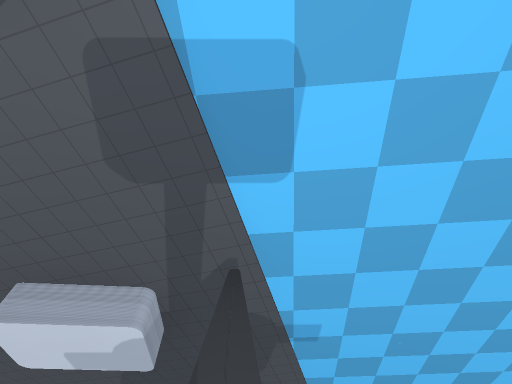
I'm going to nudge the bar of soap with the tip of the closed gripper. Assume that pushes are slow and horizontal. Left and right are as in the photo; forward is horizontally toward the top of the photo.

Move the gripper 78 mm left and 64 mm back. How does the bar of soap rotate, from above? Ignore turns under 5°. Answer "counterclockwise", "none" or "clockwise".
clockwise

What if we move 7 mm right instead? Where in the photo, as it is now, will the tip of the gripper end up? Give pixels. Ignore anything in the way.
(250, 271)
